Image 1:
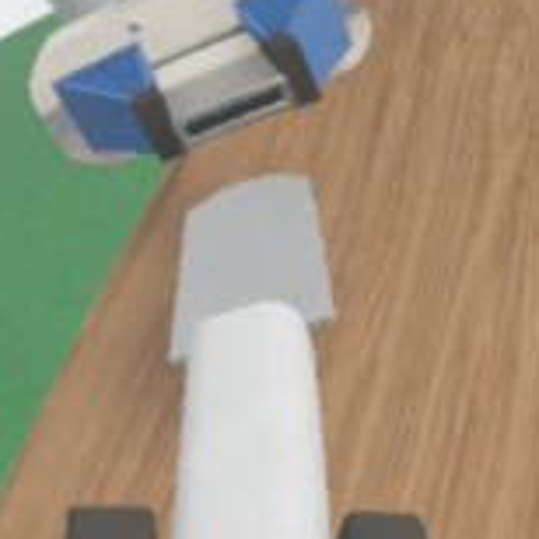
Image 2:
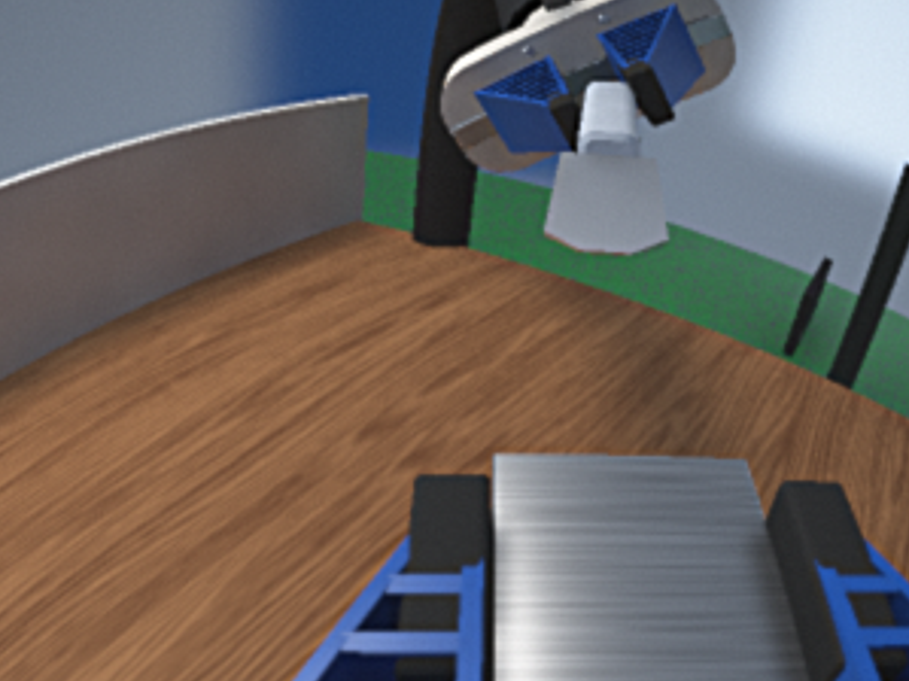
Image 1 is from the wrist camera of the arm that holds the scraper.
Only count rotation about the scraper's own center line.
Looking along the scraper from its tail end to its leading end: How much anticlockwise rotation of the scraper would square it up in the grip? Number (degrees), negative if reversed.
-27
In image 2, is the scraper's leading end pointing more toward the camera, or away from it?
Toward
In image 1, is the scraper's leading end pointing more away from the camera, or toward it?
Away
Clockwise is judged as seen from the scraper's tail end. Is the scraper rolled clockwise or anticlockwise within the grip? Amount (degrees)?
27° anticlockwise
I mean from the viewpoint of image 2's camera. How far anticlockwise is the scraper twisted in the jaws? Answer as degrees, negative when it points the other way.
-27
